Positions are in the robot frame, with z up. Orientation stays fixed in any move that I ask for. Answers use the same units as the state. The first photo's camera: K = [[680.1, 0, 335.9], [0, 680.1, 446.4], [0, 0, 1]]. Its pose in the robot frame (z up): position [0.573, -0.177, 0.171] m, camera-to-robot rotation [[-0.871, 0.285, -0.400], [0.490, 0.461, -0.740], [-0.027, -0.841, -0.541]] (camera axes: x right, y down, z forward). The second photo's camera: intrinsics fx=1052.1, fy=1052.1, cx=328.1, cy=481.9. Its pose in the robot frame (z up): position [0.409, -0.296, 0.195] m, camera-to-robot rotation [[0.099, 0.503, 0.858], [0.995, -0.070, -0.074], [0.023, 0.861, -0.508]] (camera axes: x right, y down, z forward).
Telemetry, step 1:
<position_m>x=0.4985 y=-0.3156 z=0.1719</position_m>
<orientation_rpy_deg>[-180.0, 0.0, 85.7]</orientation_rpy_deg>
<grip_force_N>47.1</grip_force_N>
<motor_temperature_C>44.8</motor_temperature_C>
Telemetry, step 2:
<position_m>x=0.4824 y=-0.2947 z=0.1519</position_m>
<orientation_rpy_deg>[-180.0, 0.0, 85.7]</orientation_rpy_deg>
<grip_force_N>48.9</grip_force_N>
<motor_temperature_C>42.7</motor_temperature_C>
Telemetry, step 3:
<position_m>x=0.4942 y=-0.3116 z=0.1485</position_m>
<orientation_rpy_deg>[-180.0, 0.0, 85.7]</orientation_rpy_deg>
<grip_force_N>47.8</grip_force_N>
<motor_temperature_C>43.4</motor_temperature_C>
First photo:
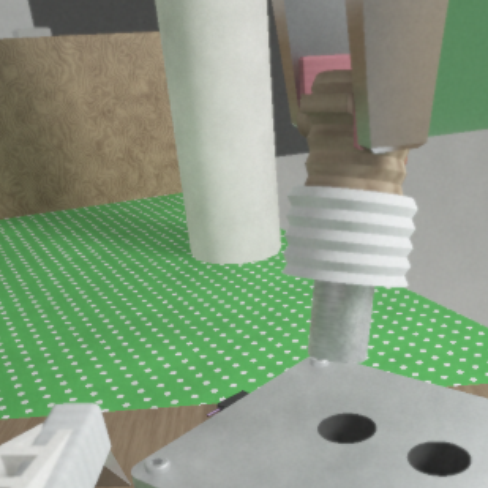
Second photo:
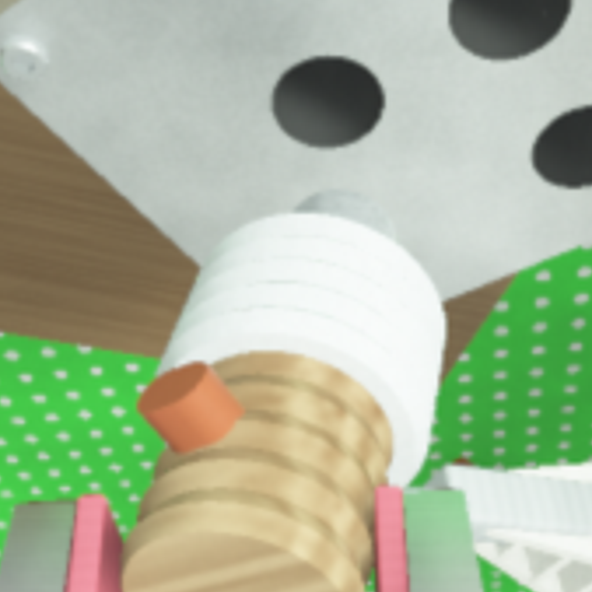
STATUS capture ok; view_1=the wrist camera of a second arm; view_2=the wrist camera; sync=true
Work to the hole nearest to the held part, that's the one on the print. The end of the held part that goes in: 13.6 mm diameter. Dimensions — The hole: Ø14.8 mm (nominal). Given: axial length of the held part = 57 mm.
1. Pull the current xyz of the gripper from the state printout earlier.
x=0.4942 y=-0.3116 z=0.1485
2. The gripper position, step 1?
x=0.4985 y=-0.3156 z=0.1719
